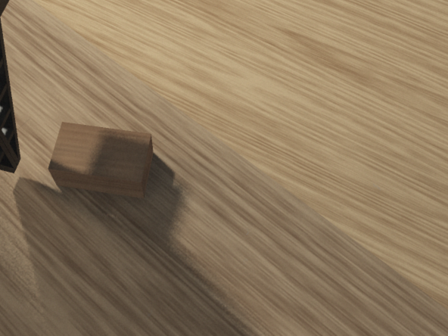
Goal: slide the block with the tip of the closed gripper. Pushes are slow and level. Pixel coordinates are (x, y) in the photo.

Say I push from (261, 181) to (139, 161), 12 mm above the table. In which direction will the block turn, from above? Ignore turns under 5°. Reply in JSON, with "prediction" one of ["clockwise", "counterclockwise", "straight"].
{"prediction": "straight"}
